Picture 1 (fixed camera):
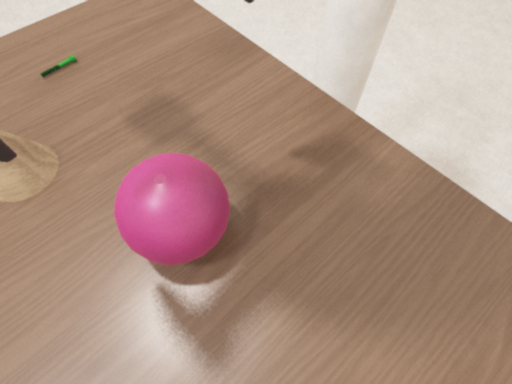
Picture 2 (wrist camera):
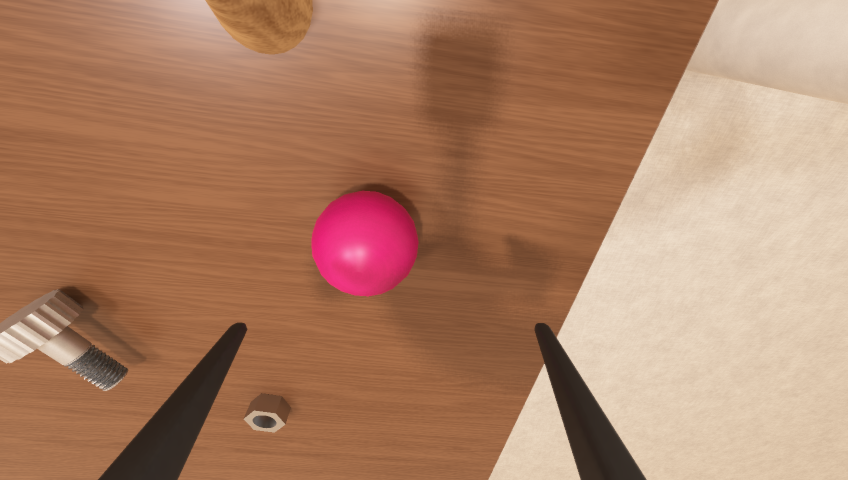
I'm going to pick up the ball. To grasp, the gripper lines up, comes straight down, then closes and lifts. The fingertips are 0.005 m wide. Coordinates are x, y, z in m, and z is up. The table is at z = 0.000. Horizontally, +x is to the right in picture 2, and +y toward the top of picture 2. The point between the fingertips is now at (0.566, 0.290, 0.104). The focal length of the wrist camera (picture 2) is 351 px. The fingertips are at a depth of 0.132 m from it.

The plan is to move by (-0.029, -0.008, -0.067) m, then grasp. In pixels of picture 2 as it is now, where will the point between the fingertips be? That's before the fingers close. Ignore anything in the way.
(348, 245)

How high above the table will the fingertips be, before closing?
0.036 m

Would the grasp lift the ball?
Yes.

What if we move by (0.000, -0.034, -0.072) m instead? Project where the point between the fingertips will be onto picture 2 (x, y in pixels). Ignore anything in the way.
(402, 277)

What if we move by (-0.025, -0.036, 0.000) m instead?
(336, 387)

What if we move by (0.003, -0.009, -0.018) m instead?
(403, 310)

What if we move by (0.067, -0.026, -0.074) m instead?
(515, 263)
